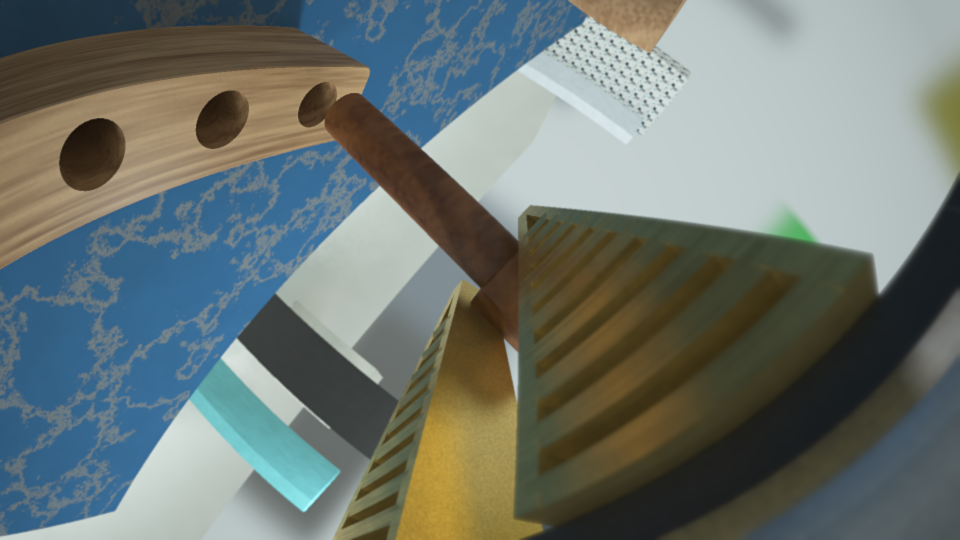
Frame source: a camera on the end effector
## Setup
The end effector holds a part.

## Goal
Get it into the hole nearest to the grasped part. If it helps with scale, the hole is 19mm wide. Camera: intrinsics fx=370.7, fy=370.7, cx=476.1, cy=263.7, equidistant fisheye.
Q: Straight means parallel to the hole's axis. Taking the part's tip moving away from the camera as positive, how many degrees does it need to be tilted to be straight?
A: -4°
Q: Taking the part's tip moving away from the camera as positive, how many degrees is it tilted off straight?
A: 4°
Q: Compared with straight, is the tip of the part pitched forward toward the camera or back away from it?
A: The tip is pitched back away from the camera.
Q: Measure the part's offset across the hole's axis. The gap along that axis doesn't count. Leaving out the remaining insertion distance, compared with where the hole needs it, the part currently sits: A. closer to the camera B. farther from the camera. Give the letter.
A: A
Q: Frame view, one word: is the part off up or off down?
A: up
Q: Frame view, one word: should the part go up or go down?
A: down
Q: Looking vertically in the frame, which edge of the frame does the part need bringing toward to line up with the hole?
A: The bottom edge
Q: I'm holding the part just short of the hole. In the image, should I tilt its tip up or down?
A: Down
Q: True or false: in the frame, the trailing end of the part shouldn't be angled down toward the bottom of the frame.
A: True
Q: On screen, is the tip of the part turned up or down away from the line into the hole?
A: up
